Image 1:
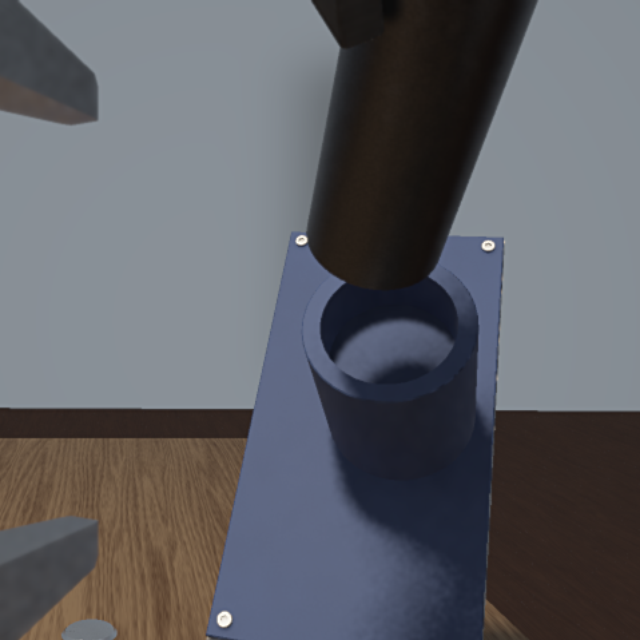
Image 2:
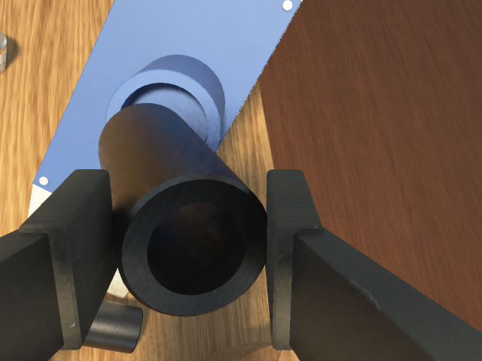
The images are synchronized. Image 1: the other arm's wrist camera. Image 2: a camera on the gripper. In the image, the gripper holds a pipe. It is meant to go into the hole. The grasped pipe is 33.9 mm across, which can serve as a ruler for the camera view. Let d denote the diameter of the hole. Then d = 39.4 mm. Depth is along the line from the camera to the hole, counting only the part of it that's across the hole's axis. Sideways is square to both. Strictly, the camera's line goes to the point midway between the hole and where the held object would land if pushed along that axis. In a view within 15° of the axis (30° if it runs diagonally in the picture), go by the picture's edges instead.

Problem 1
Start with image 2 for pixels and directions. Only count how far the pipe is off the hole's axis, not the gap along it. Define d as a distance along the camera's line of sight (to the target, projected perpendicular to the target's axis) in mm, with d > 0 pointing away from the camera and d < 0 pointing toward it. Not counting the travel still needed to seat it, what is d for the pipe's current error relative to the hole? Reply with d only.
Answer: -1.3
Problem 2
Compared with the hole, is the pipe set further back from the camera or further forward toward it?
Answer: Further forward
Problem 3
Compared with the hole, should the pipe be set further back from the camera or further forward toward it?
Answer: Further back
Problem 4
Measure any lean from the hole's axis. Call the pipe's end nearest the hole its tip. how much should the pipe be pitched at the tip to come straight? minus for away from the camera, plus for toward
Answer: +10.3°
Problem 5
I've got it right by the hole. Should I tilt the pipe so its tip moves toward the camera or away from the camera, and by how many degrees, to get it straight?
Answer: Tip toward the camera, 10.3°
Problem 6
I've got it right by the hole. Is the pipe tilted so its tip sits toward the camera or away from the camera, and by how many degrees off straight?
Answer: Tip away from the camera, 10.3°
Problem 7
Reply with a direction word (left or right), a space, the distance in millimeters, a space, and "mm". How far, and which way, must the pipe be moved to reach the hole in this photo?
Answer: right 1.1 mm
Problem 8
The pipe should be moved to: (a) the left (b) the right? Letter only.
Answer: b
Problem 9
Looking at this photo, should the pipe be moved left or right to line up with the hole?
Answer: It should be moved right.
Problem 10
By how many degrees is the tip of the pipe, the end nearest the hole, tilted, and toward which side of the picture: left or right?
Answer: 14.3° to the left
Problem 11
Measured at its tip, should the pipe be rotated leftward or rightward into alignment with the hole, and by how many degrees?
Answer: Rightward, 14.3°
